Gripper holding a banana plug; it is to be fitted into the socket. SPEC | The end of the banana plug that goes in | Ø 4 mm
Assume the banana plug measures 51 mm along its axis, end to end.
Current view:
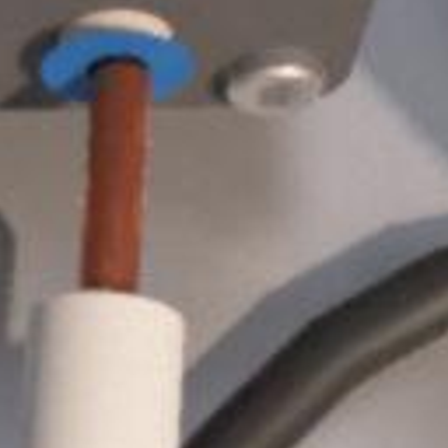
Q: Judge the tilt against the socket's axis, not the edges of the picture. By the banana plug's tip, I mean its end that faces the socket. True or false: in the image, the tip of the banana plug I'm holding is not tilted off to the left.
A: True
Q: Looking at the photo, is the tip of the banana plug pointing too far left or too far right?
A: It's pointing too far right.
